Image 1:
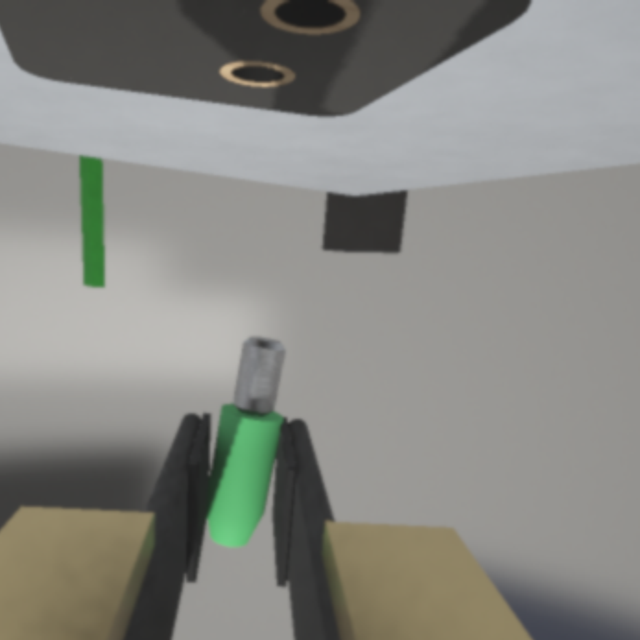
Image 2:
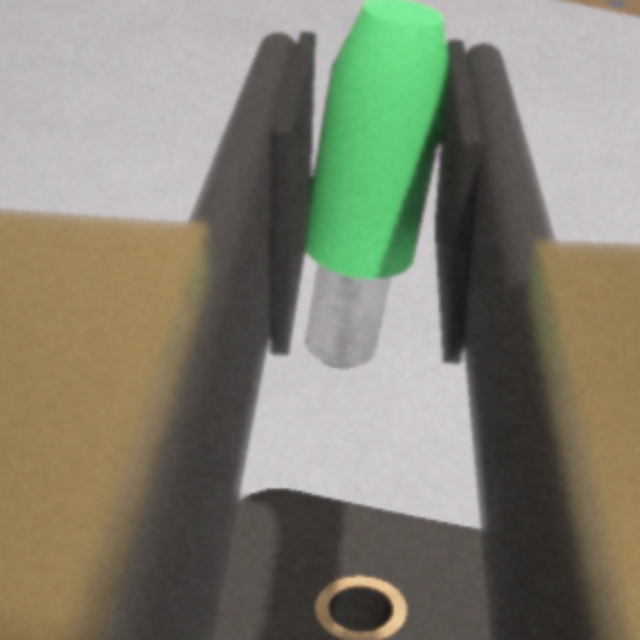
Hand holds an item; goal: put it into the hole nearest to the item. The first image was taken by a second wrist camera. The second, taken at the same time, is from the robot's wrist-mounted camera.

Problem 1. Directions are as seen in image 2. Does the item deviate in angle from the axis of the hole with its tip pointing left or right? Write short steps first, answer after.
Tip at (338, 353)
30 mm back along its center line: (384, 112)
If it were straight, that would be at (346, 107)
The difference has a component of 37.6 px right
At about 10.0 px/mm, that's 37.6 / 10.0 = 3.8 mm
Its rear end leans asin(3.8 / 30) = 7° that way, so its tip points left
So: Left
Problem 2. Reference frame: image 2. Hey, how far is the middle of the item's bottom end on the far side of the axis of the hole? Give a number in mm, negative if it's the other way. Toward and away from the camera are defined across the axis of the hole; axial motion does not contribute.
0.2
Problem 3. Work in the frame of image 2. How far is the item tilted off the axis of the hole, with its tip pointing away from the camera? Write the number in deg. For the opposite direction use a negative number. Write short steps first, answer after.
If it were straight, the item would be seen about 55° from end-on
It's seen about 55° from end-on
Its rear end leans 55 - 55 = 0°
So: 0
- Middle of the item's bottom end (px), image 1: (265, 339)
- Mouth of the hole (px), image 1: (257, 74)
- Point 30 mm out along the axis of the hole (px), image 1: (248, 267)
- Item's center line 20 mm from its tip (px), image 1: (246, 441)
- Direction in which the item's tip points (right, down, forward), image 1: [0.18, -0.94, -0.28]
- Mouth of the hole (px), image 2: (361, 608)
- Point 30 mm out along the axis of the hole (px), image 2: (368, 441)
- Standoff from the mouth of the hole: 42.5 mm
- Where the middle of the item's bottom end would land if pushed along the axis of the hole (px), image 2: (332, 606)
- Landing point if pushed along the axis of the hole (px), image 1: (281, 76)
